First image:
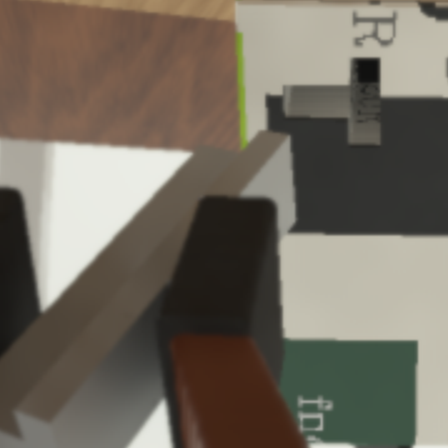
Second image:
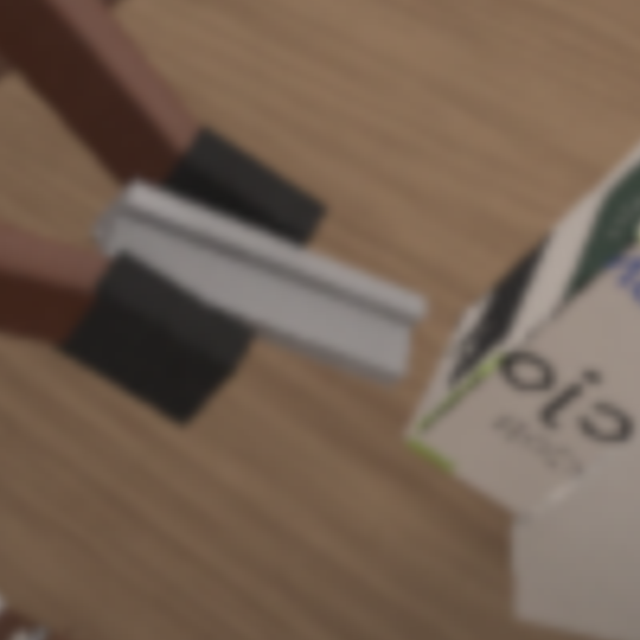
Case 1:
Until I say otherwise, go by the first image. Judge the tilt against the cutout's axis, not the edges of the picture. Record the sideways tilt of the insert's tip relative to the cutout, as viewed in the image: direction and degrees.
Right, 17°

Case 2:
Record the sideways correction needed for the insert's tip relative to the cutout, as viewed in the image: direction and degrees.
Left, 17°

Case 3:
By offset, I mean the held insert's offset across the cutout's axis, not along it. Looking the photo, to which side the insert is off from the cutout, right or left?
Left

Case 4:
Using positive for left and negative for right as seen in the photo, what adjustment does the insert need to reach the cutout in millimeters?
-8 mm

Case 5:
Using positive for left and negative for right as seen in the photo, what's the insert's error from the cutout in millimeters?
+8 mm

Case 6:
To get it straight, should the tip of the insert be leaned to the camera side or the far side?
Lean it 12° to the far side.

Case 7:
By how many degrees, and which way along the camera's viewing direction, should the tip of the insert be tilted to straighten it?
12° away from the camera

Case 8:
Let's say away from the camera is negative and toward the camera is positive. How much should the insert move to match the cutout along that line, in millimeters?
+6 mm
